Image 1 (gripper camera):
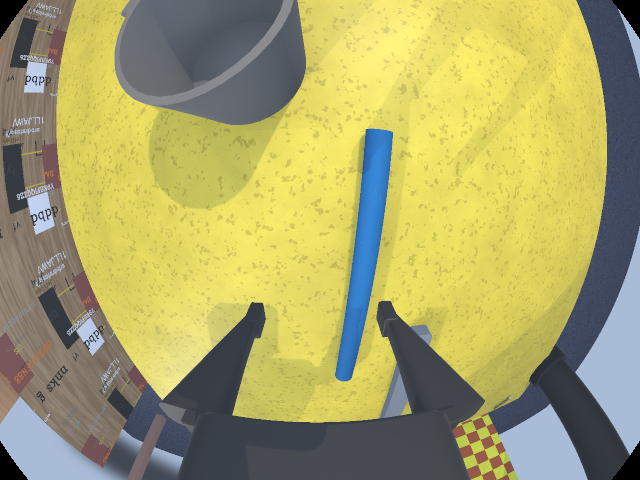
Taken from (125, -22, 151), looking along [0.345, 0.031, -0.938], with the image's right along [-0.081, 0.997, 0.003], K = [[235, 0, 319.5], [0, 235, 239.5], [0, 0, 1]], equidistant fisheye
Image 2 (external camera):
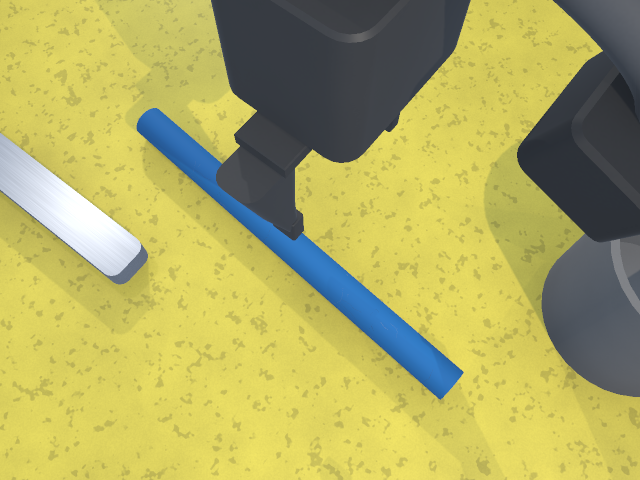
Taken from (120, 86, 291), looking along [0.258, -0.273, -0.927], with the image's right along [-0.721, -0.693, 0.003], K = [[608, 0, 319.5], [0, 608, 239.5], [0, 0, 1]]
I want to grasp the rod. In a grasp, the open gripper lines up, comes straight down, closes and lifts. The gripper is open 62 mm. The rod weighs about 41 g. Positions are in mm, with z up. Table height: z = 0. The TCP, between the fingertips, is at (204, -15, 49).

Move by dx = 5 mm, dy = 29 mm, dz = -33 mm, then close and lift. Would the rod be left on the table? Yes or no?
Yes
